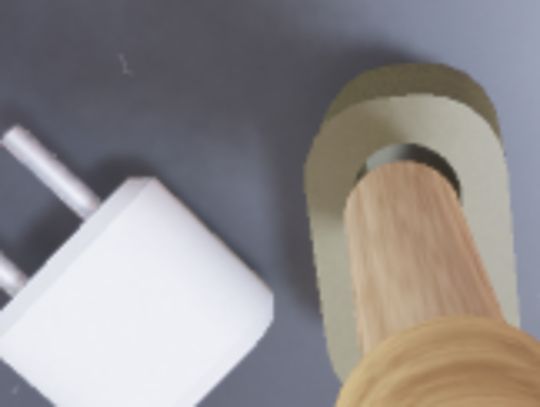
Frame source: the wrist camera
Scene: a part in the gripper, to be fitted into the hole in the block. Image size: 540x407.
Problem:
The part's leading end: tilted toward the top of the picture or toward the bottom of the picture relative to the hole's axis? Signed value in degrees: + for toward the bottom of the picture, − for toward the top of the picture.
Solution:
-3

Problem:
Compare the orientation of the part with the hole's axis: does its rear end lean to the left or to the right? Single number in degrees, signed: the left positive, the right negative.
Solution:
-6
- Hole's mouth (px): (407, 198)
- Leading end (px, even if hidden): (402, 216)
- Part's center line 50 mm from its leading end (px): (434, 344)
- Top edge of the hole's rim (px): (406, 142)
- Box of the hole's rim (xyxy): [352, 142, 462, 252]
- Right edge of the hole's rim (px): (462, 198)
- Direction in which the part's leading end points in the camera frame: [-0.11, -0.44, 0.89]
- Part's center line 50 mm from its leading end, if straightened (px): (387, 325)
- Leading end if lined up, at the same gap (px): (404, 223)
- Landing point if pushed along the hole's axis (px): (405, 192)
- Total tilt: 6°
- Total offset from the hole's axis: 1.0 mm
